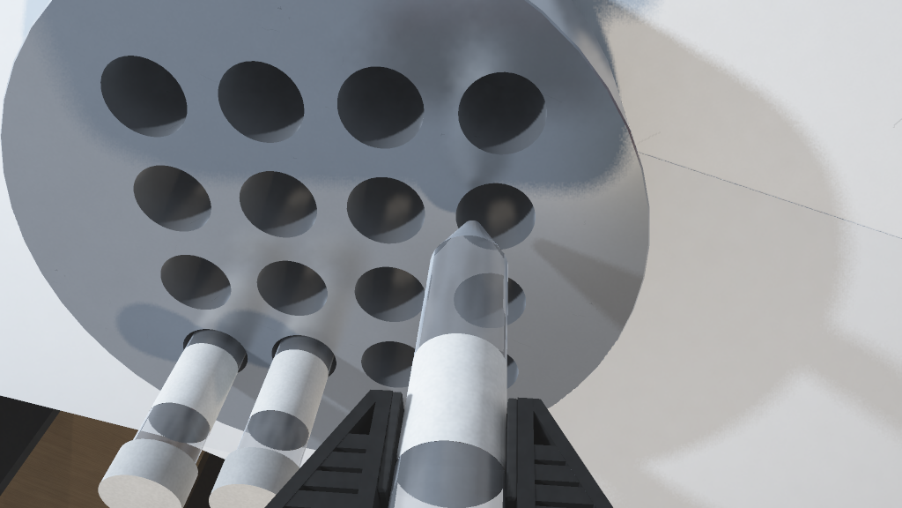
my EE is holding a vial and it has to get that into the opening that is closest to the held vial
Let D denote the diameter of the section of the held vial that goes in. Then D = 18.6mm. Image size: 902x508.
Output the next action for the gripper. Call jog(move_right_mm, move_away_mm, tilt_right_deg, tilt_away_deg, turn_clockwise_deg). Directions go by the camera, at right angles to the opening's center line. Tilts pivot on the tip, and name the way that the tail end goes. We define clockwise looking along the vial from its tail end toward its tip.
jog(5.8, 3.5, 0, 0, 0)
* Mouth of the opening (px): [495, 217]
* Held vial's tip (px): [472, 227]
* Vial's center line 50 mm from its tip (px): [459, 371]
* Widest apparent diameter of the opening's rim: 80 px
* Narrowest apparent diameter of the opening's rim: 66 px
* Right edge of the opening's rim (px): [535, 220]
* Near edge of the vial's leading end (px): [472, 220]
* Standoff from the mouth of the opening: 11 mm
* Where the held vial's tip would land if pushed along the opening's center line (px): [474, 205]
